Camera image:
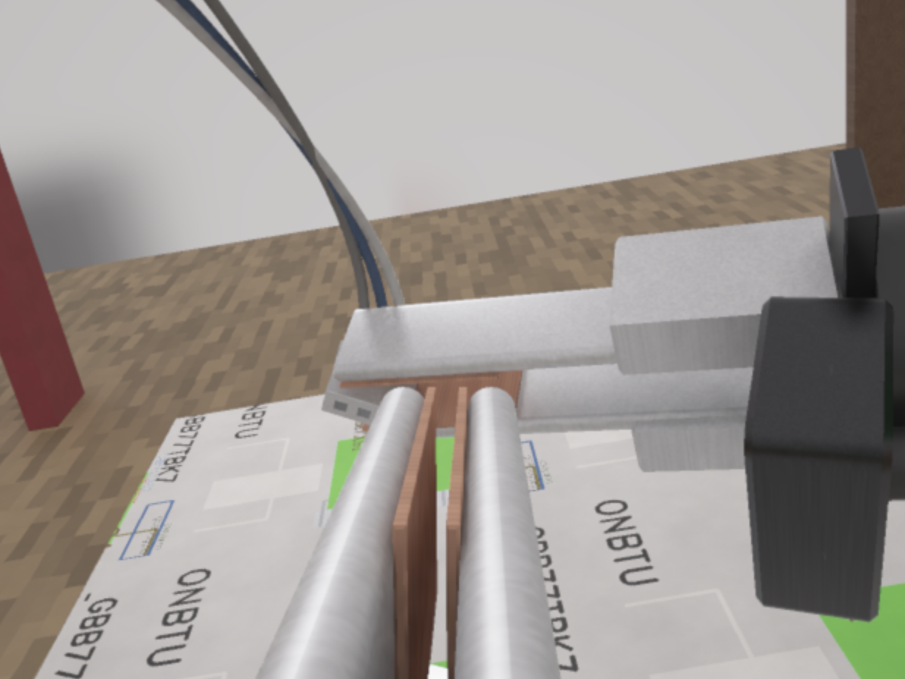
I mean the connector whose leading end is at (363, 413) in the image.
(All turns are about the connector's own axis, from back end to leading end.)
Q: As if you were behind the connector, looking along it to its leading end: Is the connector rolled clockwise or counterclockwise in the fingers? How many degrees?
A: 30.7° counterclockwise
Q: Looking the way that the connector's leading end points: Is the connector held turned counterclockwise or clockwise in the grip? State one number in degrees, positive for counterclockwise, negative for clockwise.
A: 30.7
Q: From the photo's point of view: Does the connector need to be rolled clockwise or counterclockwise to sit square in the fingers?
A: Counterclockwise
